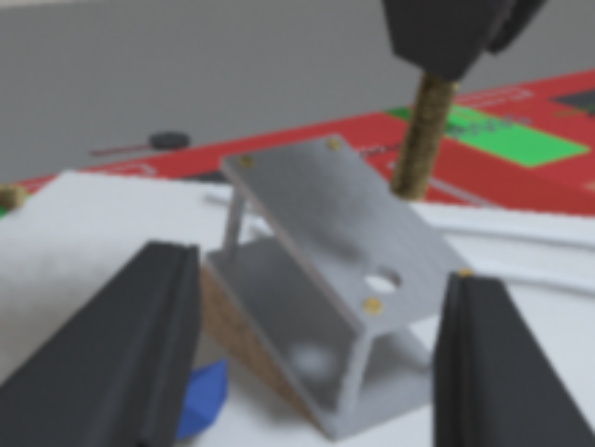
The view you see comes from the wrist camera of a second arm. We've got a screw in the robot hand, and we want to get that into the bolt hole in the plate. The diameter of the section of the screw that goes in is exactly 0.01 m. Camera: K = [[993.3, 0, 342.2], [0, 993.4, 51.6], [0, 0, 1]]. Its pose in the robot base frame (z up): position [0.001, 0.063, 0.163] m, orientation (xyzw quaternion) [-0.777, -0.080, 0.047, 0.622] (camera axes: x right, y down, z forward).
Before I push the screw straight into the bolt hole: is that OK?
No. Move the screw 4 mm nearer to the camera. Then push it straight in.
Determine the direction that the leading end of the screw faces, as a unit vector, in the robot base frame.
[-0.23, 0.18, -0.96]
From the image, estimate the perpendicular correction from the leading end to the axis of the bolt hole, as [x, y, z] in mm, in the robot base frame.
[-0.2, -4.0, -0.8]
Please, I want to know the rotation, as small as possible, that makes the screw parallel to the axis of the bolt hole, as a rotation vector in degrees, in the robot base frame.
[2, -1, -1]
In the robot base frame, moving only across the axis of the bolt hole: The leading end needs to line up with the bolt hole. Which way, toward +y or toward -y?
-y
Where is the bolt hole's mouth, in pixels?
[381, 277]
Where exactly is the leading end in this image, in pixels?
[405, 192]
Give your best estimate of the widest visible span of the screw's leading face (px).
36
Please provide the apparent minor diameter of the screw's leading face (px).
19
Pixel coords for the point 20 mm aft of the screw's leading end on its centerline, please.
[425, 128]
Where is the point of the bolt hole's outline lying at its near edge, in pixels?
[377, 290]
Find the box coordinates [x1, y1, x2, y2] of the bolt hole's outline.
[361, 264, 401, 291]
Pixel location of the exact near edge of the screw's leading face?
[403, 202]
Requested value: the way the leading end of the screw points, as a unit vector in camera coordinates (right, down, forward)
[-0.22, 0.88, 0.42]
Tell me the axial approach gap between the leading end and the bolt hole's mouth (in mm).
26
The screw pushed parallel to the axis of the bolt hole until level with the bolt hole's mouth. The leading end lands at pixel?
[384, 268]
